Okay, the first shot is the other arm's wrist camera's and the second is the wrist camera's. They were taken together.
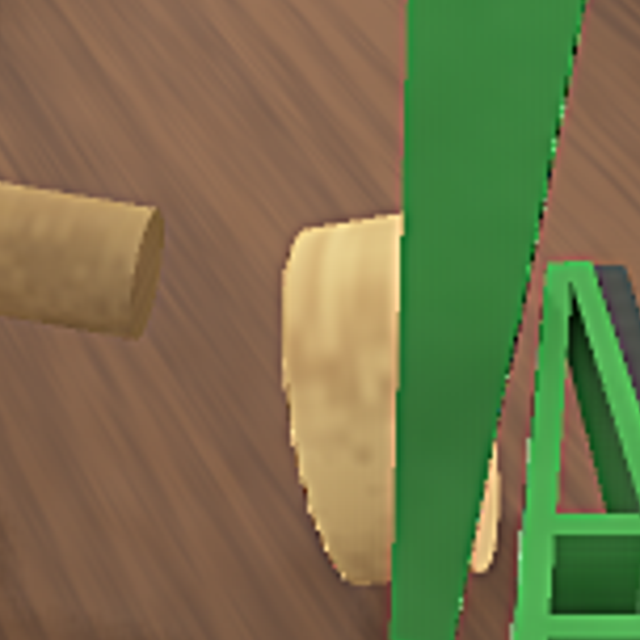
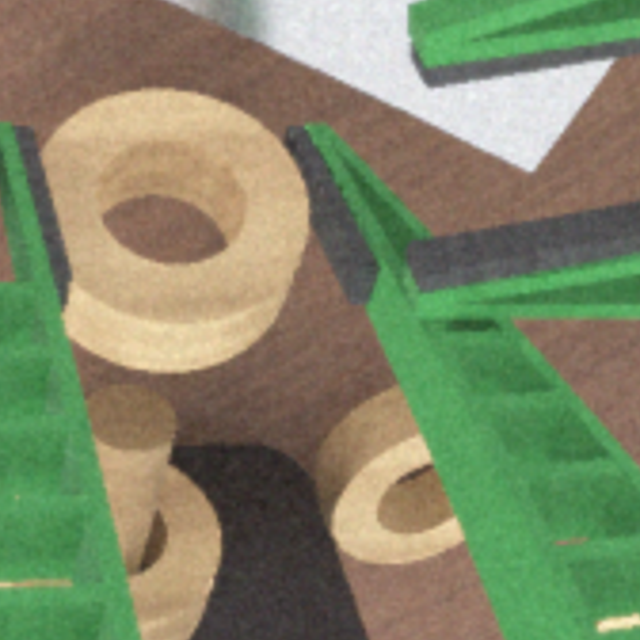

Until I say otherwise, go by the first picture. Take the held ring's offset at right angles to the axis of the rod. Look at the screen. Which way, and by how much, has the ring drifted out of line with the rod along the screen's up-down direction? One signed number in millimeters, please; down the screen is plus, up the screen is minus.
+7.7 mm

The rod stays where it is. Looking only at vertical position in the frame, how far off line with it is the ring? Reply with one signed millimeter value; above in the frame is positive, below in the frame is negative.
-7.7 mm

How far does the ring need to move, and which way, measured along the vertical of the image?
7.7 mm toward the top

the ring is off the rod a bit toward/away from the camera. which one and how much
away, 3.6 mm

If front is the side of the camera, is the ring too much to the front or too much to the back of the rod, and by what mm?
Too much to the back, 3.6 mm.

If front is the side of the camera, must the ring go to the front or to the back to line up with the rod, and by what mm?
To the front, 3.6 mm.

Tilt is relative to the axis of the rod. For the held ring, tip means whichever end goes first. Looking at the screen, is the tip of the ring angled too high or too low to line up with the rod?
Too low

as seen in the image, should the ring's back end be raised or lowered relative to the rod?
it should be lowered.

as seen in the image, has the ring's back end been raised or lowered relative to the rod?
it's been raised.

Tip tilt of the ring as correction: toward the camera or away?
As correction, the tip should be tilted 8° toward the camera.
